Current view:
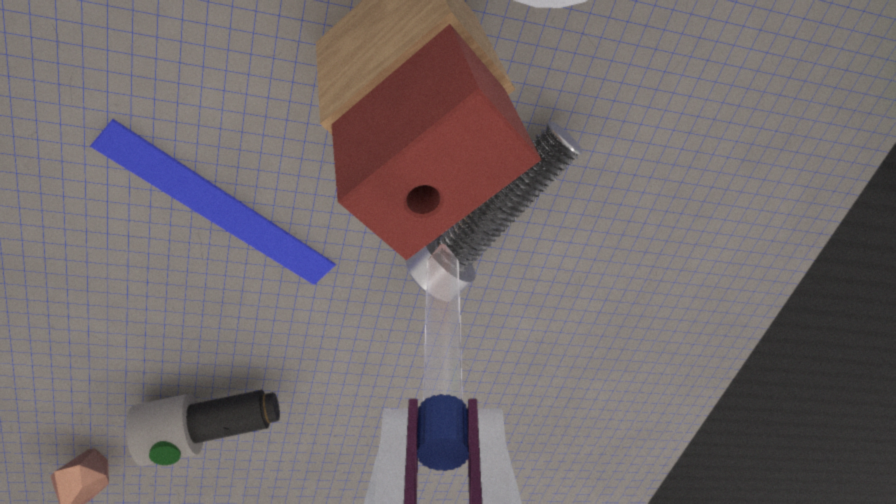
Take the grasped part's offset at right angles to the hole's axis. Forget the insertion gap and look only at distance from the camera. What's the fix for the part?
Move it toward the camera.
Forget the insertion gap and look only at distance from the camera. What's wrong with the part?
Too far from the camera.
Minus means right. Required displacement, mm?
2 mm
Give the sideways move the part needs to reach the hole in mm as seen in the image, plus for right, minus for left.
-2 mm
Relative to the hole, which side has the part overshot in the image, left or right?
Right
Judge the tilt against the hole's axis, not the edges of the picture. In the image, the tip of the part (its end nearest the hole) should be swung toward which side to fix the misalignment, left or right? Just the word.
left
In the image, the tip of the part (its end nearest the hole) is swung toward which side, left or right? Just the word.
right
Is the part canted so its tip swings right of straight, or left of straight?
Right
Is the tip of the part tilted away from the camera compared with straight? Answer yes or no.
yes
